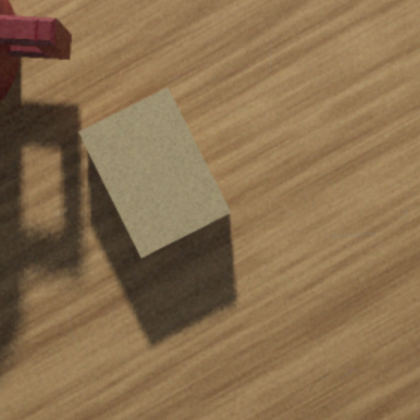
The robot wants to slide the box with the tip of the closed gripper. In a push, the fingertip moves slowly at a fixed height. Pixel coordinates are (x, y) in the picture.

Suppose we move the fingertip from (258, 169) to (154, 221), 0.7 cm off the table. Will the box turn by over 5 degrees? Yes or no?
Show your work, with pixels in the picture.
In the picture, it goes mostly left.
The center of mass is at (156, 172).
The push's line passes below the center of mass.
Pushing left, below the center of mass, turns it clockwise.
Answer: Yes
